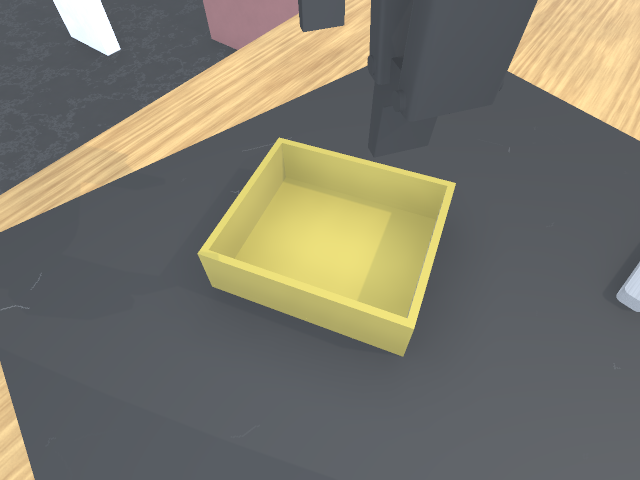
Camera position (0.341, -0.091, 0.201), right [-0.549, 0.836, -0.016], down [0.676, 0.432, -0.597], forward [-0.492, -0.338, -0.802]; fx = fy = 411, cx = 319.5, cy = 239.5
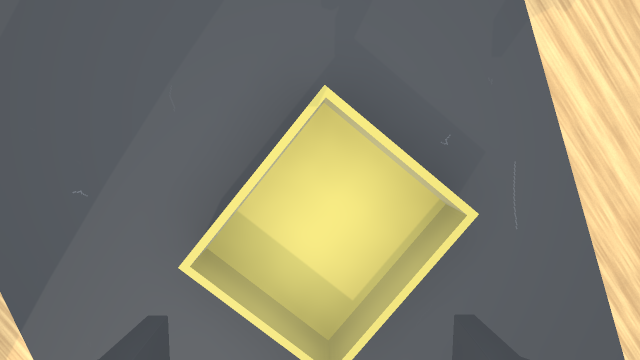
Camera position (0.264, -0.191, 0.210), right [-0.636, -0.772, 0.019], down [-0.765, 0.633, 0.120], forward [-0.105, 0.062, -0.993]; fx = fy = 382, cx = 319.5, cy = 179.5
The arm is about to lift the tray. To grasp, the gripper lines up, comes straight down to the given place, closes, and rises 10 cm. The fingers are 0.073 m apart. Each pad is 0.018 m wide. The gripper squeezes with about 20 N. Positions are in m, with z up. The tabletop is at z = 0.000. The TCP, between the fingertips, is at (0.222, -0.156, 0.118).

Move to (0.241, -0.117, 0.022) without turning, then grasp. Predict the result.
It's held firmly, and lifts cleanly.

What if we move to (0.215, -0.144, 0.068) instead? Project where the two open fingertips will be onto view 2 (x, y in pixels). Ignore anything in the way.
(205, 308) and (392, 307)

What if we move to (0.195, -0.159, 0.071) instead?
(269, 327) and (458, 326)

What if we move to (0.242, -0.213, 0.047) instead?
(300, 141) and (471, 142)

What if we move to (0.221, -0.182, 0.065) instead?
(270, 235) and (457, 235)

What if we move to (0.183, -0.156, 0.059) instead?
(284, 337) and (457, 336)

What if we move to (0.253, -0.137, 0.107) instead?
(57, 288) and (319, 288)
